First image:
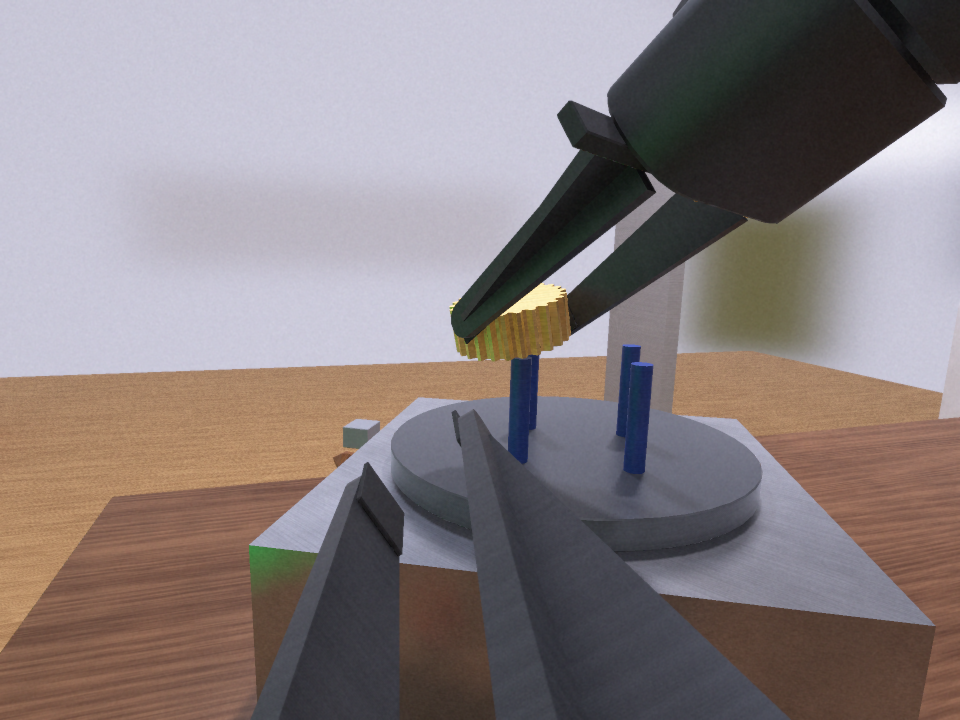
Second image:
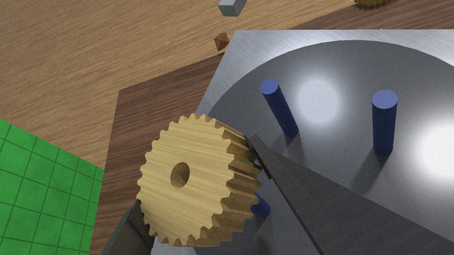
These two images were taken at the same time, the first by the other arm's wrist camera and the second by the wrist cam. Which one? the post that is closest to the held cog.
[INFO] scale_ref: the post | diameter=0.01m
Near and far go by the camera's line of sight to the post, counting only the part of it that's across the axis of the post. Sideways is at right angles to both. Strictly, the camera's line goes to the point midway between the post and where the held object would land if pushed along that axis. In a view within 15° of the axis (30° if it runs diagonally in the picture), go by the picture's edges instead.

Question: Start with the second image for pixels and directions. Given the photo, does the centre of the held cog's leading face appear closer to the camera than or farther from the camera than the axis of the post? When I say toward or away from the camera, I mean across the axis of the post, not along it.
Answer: Farther
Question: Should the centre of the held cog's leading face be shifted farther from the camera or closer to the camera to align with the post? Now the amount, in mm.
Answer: Closer, 2 mm
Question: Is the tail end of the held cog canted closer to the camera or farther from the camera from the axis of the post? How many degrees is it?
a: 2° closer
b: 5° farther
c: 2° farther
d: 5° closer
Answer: b
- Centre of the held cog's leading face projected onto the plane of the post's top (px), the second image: (219, 189)
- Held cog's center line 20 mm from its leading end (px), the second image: (180, 175)
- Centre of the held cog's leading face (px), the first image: (513, 340)
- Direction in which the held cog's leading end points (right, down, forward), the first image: [0.15, 0.93, 0.34]
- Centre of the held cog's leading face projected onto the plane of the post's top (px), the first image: (512, 358)
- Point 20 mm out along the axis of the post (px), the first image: (523, 315)
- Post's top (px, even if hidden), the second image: (229, 182)
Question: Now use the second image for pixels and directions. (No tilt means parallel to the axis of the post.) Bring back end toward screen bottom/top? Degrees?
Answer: Toward screen top, 13°
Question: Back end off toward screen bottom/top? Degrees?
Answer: Toward screen bottom, 13°
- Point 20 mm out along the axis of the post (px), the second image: (211, 167)
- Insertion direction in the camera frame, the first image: [-0.02, 0.98, 0.18]
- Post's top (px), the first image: (521, 357)
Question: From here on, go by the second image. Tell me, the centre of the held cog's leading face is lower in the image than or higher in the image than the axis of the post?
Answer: Lower
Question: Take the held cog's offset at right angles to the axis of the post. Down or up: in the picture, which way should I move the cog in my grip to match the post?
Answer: up
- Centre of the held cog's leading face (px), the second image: (211, 183)
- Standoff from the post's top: 9 mm
